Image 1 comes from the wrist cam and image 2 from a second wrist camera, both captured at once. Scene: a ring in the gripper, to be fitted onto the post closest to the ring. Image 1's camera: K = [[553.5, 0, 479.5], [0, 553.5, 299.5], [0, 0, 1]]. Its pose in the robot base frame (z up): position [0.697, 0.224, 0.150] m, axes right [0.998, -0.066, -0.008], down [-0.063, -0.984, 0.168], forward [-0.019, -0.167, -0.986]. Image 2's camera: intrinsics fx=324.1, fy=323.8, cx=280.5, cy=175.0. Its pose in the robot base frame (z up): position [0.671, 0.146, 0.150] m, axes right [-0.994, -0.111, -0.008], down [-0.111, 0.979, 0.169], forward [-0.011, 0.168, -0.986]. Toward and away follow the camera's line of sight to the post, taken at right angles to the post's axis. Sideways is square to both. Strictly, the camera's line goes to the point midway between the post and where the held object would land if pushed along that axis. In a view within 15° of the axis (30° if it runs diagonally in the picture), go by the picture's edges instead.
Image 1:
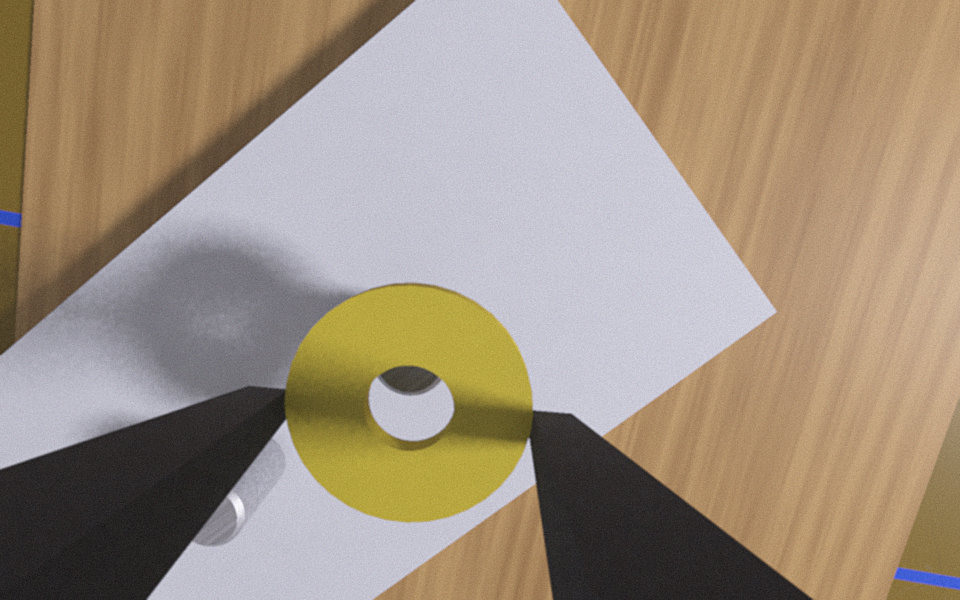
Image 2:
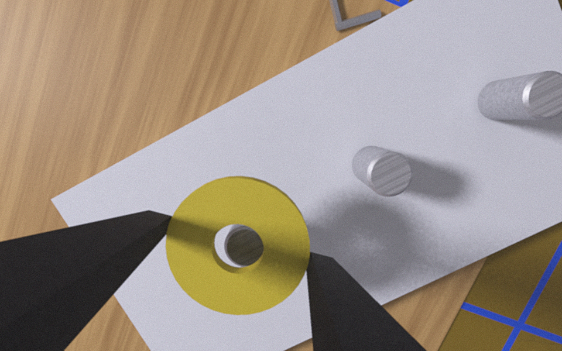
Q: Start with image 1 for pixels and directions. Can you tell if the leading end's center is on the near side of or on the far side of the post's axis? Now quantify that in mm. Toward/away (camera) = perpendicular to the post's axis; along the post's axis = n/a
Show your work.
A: Image 1: leading end at (412, 399), post at (409, 360)
Image 2: leading end at (239, 243), post at (245, 247)
Let g be the gap along the axis, d the offset away from image 1's camera, and s the offset to the right in image 1
s ≈ 3.6 mm
In image 1 it looks 6.5 mm out along the axis: 0.3 g + 0.95 d - 0.05 s = 6.5
In image 2 it looks -0.7 mm out along the axis: 0.39 g - 0.88 d - 0.26 s = -0.7
Solving: g = 9.6 mm, d = 4.0 mm
Answer: 4.0 mm to the far side
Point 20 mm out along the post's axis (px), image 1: (393, 392)
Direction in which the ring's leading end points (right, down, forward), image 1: [0.01, -0.17, 0.99]
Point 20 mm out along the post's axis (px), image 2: (238, 273)
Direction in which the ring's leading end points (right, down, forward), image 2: [0.01, -0.17, 0.99]
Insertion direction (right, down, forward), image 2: [0.01, -0.17, 0.99]
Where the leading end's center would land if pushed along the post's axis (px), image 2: (243, 233)
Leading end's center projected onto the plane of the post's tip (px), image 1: (418, 384)
